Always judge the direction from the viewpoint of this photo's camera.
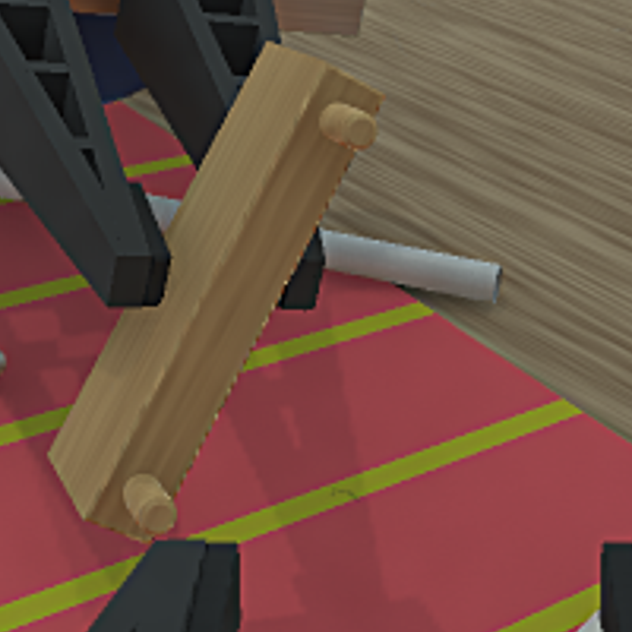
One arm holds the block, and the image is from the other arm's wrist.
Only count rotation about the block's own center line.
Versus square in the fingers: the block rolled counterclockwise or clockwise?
clockwise
